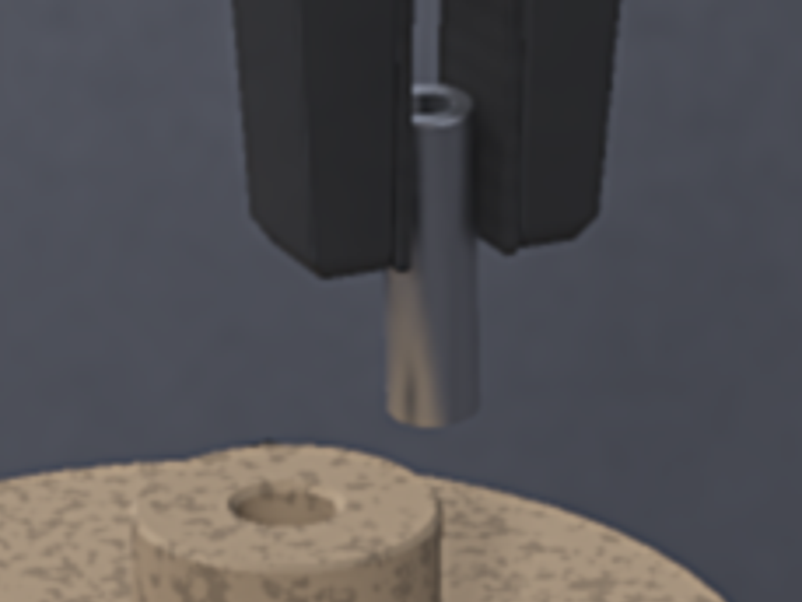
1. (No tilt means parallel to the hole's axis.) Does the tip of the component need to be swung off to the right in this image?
No.
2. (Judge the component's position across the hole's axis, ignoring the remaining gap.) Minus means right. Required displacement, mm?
9.2 mm
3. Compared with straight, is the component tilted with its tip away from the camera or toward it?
It's tilted with its tip away from the camera.
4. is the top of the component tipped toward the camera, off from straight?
yes
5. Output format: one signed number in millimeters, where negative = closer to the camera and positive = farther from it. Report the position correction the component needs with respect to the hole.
-7.3
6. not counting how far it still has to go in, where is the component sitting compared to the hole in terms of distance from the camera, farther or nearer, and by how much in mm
farther, 7.3 mm
